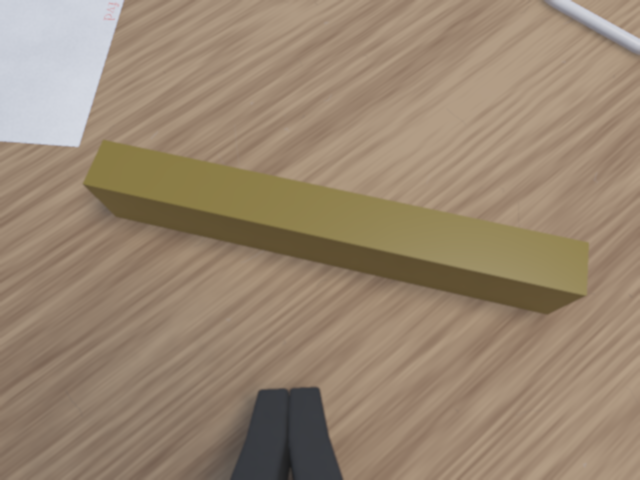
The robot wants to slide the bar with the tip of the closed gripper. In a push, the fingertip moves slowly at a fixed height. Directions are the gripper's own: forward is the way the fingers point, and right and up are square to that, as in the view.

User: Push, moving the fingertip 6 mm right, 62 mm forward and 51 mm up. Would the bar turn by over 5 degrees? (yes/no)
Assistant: yes

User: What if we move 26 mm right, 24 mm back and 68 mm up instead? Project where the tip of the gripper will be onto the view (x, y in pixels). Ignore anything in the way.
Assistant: (399, 251)
